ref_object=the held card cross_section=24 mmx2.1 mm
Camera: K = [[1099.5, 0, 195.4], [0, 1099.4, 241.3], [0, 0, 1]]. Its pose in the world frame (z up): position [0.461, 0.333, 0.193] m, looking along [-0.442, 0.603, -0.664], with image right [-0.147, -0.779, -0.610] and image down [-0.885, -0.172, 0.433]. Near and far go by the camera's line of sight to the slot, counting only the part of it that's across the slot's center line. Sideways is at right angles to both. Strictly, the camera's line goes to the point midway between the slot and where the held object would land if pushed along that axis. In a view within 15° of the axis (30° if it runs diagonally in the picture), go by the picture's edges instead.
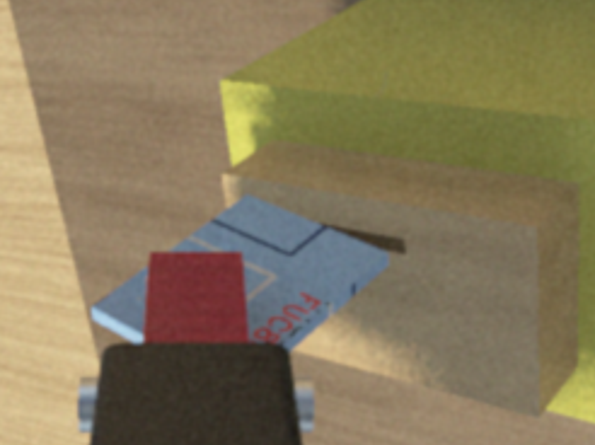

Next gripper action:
Tilt the held card's back end 6.1 degrees closer to the camera, pivoting on its leading end. Twist it 9.8 degrees counterclockwise, as seen from its back end. Shift the held card 1.9 mm down in the image and 5.0 mm farther from the camera. Then slide it straight in.
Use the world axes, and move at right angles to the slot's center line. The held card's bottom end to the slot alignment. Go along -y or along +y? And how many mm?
+y, 2.5 mm
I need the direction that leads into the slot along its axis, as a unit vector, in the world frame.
[0.00, 0.00, -1.00]
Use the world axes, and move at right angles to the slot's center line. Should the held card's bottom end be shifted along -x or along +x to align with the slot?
-x
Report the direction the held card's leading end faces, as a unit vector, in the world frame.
[0.07, -0.08, -0.99]
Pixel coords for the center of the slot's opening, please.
(331, 232)
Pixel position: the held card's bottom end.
(315, 227)
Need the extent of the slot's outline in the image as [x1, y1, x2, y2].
[262, 211, 406, 255]
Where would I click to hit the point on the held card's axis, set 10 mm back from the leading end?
(271, 263)
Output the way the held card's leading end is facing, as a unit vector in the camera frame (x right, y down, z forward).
[0.66, -0.48, 0.58]
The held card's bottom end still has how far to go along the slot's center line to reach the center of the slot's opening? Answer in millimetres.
7.3 mm
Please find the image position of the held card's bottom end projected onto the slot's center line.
(304, 254)
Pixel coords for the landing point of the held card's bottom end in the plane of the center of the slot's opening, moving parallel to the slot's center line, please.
(342, 206)
